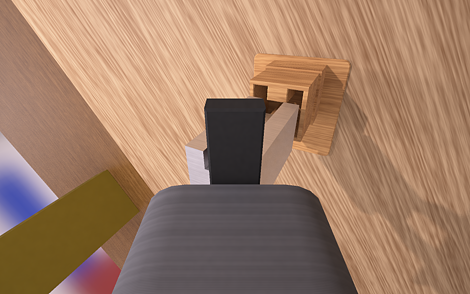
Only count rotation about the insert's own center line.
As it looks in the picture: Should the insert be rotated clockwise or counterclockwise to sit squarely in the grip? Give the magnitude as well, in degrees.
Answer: 0 deg
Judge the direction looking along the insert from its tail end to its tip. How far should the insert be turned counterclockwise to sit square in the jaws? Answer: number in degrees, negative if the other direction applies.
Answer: 0
